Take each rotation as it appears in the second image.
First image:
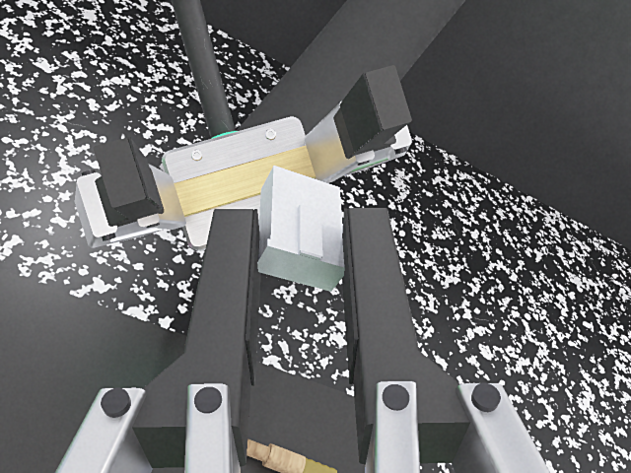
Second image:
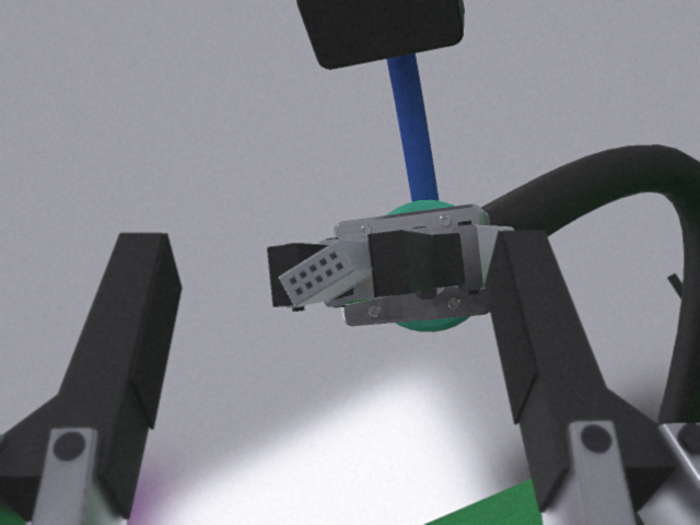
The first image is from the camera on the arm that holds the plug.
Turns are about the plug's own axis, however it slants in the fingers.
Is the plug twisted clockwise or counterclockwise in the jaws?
counterclockwise
